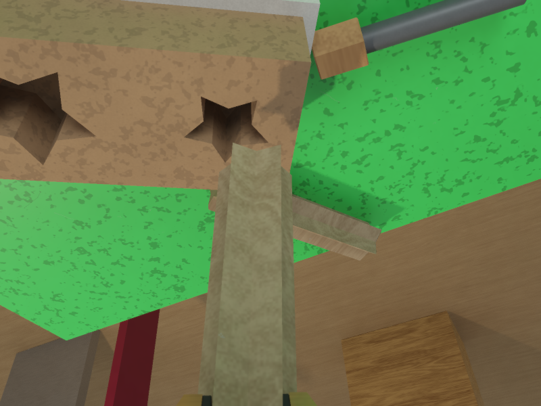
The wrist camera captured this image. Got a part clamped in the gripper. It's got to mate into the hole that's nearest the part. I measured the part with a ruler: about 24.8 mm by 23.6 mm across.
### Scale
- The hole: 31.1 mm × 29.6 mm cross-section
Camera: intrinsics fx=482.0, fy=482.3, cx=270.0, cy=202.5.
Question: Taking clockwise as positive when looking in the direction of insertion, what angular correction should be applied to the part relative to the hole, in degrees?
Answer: 4°
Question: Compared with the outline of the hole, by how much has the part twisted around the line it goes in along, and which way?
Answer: Anticlockwise, 4°.
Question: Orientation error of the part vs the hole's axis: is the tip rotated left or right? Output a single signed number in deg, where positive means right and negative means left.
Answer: 3
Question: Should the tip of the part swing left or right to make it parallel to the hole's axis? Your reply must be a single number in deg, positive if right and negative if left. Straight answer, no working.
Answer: -3
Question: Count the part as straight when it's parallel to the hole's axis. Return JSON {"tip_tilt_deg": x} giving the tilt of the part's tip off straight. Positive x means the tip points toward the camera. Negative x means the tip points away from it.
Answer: {"tip_tilt_deg": 6}
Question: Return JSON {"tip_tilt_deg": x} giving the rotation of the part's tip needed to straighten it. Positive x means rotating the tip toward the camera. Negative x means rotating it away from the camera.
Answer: {"tip_tilt_deg": -6}
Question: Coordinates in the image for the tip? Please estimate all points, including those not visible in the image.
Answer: [255, 163]
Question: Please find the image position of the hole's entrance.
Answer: [227, 129]
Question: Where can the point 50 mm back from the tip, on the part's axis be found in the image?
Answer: [251, 299]
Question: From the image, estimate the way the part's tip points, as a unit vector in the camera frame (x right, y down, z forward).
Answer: [0.01, -0.79, 0.61]
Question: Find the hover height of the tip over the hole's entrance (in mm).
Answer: 17.6 mm
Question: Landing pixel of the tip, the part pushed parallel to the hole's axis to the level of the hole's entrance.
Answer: [254, 130]
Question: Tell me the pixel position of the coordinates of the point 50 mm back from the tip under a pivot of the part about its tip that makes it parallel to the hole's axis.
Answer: [259, 289]
